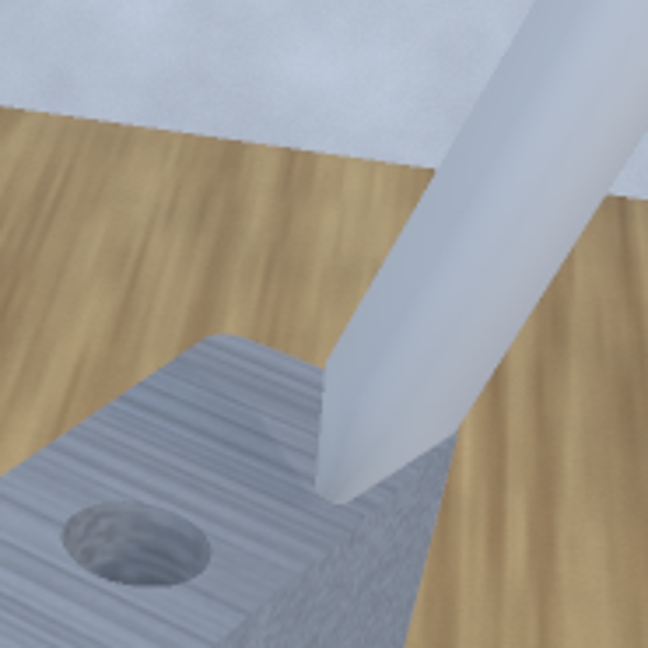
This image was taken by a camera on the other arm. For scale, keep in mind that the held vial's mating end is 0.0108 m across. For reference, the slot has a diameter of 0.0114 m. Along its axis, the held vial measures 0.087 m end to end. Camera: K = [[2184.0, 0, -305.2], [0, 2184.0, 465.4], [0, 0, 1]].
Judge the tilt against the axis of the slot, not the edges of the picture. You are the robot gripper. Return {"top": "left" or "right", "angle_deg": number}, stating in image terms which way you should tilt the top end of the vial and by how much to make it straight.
{"top": "left", "angle_deg": 17}
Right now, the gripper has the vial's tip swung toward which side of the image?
Left
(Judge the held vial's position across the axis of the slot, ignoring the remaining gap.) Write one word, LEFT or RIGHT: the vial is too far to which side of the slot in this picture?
RIGHT
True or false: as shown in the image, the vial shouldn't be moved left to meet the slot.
False
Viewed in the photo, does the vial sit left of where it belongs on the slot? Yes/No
No
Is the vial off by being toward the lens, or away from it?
Away from the lens, 8.7 mm.
